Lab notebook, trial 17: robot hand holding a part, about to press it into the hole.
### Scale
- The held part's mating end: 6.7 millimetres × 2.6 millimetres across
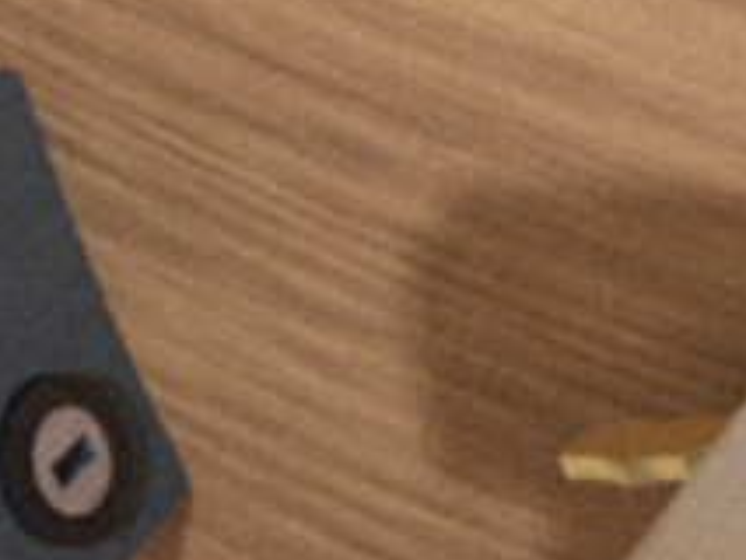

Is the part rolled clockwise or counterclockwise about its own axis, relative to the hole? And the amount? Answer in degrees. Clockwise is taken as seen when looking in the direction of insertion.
counterclockwise, 1°
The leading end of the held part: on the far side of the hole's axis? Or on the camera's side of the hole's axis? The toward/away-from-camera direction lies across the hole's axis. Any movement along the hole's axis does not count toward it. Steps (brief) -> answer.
Tip at (566, 460), hole at (73, 461)
Gap along the axis ≈ 64.8 mm
Pushed straight in, it lands at (92, 456)
Its miss has a component of 19.6 px away from the camera
Scale that way ≈ 5.9 px/mm
Offset = 19.6 / 5.9 = 3.3 mm
Answer: far side
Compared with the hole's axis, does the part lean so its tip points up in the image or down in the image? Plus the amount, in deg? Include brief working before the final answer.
Tip at (566, 460)
10 mm back along its center line: (666, 452)
If it were straight, that would be at (666, 455)
The difference has a component of 2.5 px up in the image
At about 10.84 px/mm, that's 2.5 / 10.84 = 0.2 mm
Its tail end leans asin(0.2 / 10) = 1° that way, so its tip points down in the image
Answer: down, 1°
